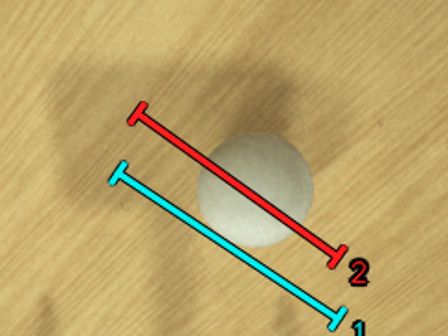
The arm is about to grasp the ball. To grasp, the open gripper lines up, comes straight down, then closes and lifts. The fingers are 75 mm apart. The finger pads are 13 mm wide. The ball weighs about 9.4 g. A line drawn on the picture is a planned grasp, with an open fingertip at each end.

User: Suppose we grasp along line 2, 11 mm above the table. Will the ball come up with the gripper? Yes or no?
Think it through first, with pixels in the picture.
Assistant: Open fingertips: (137, 113) and (337, 256)
Way in: clear.
The fingers overlap it by 20 mm from their tips.
Width at the pads: 30 mm
Once gripped, the pads press on it head-on.
Weight: about 9.4 g
Center of mass: (254, 189), 3 mm horizontally from the middle of where it's gripped
The pads can hold that.
Answer: Yes
